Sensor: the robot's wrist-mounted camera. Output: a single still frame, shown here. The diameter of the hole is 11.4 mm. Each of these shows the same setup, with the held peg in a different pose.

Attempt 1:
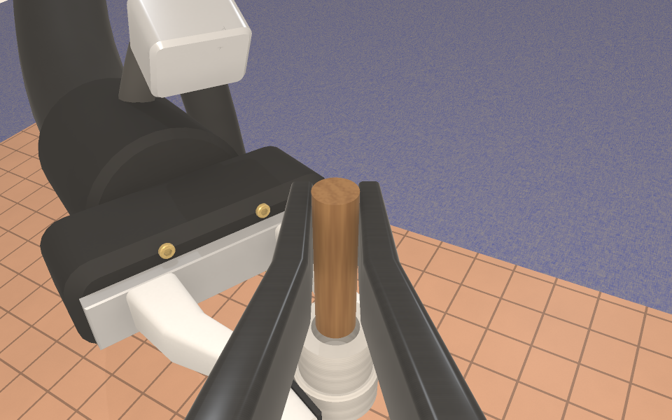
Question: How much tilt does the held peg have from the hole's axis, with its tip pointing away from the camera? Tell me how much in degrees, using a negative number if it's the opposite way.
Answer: 0

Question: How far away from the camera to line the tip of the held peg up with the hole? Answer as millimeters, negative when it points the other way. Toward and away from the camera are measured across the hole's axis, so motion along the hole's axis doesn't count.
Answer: 0.0

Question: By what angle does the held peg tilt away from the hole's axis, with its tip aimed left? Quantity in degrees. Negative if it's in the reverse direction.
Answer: 0

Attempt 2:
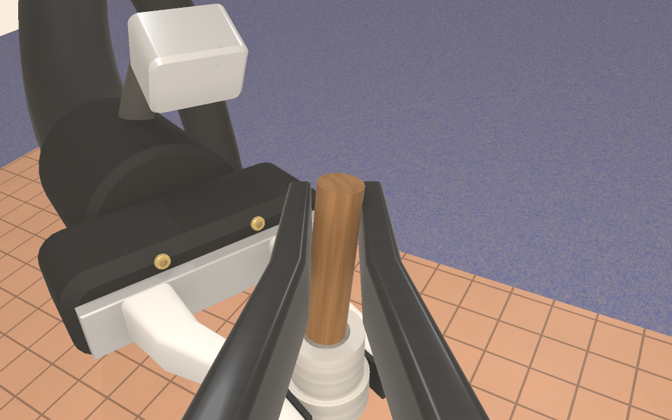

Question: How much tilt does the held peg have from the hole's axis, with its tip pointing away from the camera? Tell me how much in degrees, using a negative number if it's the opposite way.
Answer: -5

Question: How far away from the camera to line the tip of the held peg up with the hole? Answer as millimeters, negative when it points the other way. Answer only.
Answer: 4.3

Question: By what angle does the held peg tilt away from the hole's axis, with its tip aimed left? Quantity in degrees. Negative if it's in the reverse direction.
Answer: 5

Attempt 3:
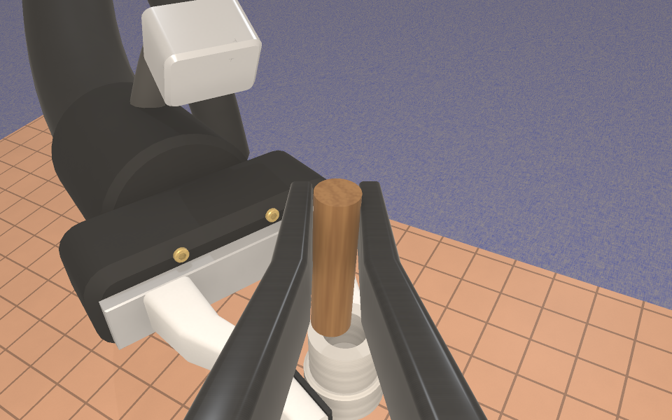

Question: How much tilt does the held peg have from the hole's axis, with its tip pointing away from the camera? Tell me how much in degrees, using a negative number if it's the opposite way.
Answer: 0

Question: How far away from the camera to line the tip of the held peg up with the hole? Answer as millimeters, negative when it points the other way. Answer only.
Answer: 3.9

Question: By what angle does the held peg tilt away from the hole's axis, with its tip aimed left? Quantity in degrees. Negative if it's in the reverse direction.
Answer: 2

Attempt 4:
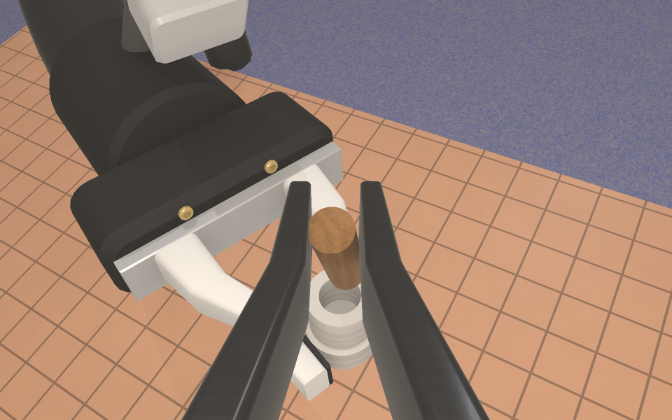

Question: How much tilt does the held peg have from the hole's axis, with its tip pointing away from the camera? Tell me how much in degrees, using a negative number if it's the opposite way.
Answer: 21

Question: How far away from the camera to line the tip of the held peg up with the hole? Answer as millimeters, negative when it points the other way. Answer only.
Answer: -0.7

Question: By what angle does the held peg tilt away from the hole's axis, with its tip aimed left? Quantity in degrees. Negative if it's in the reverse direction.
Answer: -4

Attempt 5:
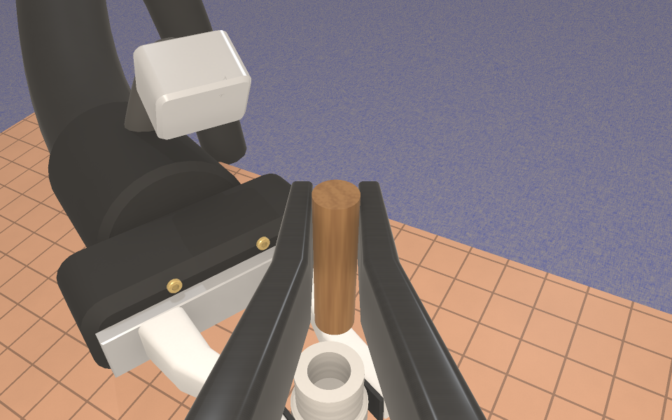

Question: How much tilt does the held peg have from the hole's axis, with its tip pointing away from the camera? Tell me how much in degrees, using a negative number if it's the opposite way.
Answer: 0

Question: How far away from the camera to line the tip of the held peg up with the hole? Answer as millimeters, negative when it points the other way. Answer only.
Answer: 0.4

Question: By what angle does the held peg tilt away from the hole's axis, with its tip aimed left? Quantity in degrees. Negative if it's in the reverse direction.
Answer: 1

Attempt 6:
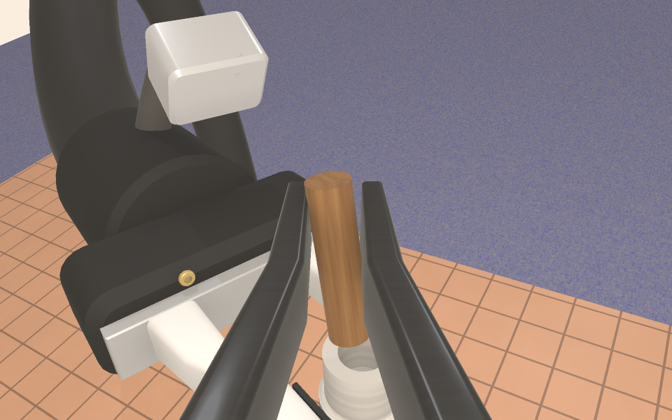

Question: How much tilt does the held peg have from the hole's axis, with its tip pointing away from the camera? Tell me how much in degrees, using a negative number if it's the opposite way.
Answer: -9

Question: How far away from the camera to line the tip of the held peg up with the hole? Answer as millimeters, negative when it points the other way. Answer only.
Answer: 0.0

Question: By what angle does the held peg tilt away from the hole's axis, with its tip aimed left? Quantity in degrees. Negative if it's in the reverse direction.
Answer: -6

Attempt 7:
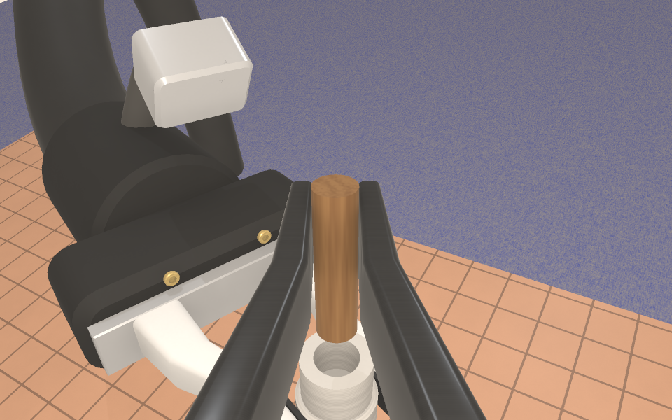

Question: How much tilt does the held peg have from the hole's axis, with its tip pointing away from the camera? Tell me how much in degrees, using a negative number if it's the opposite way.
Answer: -5

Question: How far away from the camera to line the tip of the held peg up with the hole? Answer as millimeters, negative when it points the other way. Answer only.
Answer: 1.6

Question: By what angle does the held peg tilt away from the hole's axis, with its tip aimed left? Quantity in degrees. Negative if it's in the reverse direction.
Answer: -1
